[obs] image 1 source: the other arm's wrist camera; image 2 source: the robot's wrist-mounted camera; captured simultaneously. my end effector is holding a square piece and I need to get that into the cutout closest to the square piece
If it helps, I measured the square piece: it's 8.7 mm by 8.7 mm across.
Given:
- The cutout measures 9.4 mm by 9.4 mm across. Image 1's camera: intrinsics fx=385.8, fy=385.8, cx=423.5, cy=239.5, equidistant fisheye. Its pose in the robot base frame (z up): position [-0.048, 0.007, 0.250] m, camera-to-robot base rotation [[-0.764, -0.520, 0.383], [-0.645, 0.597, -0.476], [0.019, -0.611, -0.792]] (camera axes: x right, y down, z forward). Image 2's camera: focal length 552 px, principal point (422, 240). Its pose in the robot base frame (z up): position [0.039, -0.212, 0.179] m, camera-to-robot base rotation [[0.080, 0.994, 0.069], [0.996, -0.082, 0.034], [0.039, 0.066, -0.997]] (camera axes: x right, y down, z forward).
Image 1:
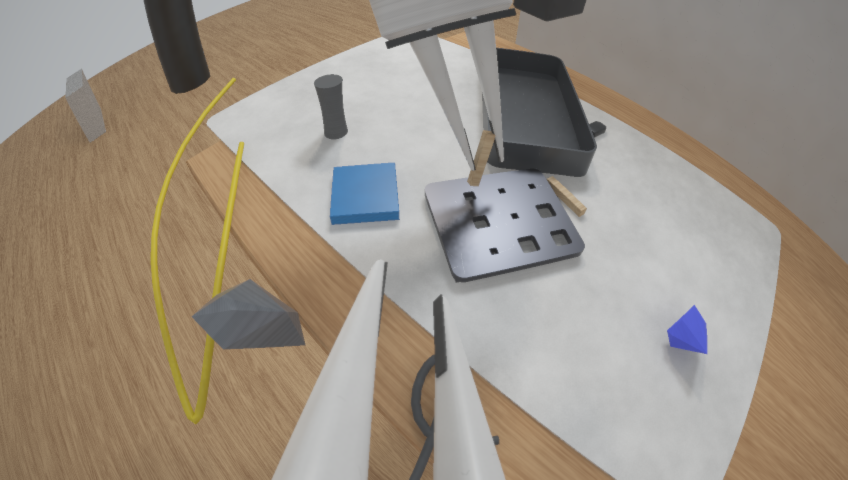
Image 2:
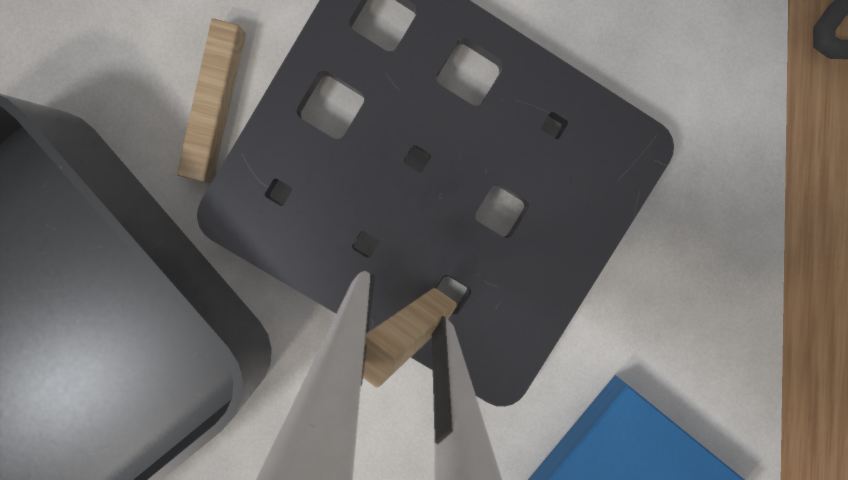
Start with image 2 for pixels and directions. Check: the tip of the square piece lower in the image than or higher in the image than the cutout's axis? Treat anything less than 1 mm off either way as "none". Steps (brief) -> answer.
Tip at (438, 307), cutout at (450, 295)
Gap along the axis ≈ 10.2 mm
Pushed straight in, it lands at (436, 300)
Its miss has a component of 5.3 px toward the bottom of the picture
Scale that way ≈ 3.21 px/mm
Offset = 5.3 / 3.21 = 1.7 mm
Answer: lower
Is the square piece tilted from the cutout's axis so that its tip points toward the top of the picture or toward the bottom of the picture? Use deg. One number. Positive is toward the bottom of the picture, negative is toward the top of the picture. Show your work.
Tip at (438, 307)
30 mm back along its center line: (401, 336)
If it were straight, that would be at (447, 330)
The difference has a component of 7.4 px toward the bottom of the picture
At about 4.16 px/mm, that's 7.4 / 4.16 = 1.8 mm
Its tail end leans asin(1.8 / 30) = 3° that way, so its tip points toward the top of the picture
Answer: -3
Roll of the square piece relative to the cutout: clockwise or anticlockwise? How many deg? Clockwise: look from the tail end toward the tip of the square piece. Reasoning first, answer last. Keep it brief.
Across its tip, its midline runs from (426, 298) to (450, 315)
Matched to the cutout, that would run from (426, 298) to (450, 315)
So it's rolled about 0°
Answer: 0°
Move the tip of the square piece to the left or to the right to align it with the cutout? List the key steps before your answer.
Tip at (438, 307), cutout at (450, 295)
Gap along the axis ≈ 10.2 mm
Pushed straight in, it lands at (436, 300)
Its miss has a component of 14.2 px to the left
Scale that way ≈ 3.23 px/mm
Offset = 14.2 / 3.23 = 4.4 mm
Answer: right
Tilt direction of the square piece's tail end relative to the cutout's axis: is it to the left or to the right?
left
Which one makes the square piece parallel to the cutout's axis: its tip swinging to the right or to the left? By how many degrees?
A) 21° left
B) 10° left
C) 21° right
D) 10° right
A
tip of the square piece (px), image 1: (472, 184)
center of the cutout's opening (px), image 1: (469, 195)
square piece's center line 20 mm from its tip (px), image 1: (479, 163)
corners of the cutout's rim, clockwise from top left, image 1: (462, 192), (473, 191), (476, 198), (466, 200)
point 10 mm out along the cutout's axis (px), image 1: (470, 187)
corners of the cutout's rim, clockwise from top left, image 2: (445, 274), (471, 290), (455, 316), (429, 300)
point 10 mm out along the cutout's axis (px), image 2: (453, 301)
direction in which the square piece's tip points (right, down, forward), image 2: [0.32, -0.12, 0.94]
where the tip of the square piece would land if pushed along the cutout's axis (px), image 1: (471, 192)
